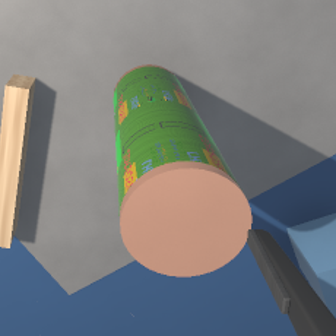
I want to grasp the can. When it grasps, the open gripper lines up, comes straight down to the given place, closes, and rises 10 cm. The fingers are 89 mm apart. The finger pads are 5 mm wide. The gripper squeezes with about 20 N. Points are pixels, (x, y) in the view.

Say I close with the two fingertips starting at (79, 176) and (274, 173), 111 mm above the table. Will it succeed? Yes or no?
Yes
